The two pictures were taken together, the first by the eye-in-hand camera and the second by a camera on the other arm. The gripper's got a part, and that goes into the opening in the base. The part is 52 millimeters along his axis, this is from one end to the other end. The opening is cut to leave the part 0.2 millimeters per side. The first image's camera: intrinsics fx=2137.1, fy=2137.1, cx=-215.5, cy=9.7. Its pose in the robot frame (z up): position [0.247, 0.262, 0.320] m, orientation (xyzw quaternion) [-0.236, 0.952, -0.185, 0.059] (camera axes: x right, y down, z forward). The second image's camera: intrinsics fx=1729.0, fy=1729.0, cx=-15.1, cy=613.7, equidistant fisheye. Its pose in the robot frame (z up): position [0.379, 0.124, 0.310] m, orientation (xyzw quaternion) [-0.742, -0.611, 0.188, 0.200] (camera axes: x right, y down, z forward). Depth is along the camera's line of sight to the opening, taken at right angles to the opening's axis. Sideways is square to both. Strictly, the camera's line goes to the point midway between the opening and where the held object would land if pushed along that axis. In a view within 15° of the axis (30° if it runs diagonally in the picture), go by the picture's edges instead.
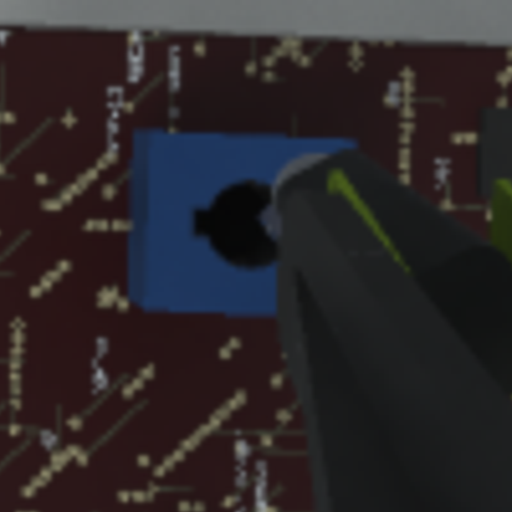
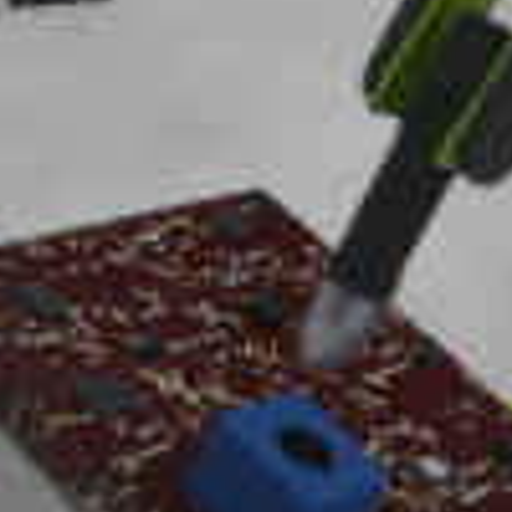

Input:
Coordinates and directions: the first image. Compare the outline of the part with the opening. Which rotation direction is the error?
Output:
Counterclockwise
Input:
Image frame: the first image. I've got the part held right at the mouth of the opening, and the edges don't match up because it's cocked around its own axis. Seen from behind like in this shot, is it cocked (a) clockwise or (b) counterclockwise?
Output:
b
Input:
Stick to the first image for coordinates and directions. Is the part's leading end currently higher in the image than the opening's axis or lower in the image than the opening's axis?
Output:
higher
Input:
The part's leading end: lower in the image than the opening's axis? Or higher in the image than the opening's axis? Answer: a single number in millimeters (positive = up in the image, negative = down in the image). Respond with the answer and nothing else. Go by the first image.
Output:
4
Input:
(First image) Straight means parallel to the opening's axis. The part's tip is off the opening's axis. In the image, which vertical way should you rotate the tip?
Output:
Down
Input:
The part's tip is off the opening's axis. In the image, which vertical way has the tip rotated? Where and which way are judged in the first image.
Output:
Up
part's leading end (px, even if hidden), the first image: (306, 188)
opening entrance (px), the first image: (250, 224)
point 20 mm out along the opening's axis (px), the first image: (289, 236)
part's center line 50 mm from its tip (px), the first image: (462, 323)
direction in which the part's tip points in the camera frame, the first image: [0.03, -0.10, 0.99]
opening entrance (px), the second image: (304, 446)
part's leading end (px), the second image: (313, 359)
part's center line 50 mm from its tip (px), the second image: (484, 45)
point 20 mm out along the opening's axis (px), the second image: (356, 339)
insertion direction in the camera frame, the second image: [-0.24, 0.67, 0.71]
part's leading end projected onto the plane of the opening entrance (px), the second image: (274, 443)
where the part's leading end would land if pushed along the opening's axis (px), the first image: (274, 183)
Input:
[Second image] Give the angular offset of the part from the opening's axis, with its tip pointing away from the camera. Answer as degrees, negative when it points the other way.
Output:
-8
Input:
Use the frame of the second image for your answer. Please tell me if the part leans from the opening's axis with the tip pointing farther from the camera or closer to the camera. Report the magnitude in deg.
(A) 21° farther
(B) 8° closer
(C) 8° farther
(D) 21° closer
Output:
B
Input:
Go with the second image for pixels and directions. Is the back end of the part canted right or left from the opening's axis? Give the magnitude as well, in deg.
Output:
right, 3°
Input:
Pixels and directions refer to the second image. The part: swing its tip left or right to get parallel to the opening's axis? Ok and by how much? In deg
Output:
right, 3°
